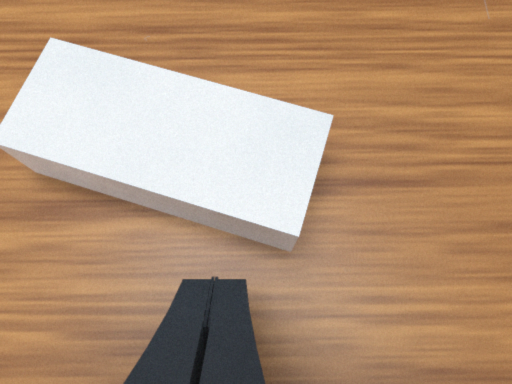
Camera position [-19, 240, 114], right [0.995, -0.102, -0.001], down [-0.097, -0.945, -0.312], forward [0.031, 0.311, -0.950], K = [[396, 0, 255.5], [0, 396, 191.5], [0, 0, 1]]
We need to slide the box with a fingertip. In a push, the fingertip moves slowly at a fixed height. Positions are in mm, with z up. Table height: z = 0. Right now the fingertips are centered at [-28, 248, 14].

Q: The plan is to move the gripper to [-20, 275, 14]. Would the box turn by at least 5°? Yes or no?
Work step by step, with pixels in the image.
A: The push goes from [215, 290] to [240, 181].
In the image, it goes mostly up.
The center of mass is at [172, 146]. Projected to the push's height, it's at [169, 140].
The push's line passes right of the center of mass.
Pushing up, right of the center of mass, turns it counterclockwise.
Answer: Yes

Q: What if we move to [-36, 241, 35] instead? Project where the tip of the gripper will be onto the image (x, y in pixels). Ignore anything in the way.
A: [168, 321]

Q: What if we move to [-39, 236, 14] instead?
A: [174, 346]

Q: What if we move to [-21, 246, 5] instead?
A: [245, 296]

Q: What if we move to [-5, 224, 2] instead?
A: [318, 378]
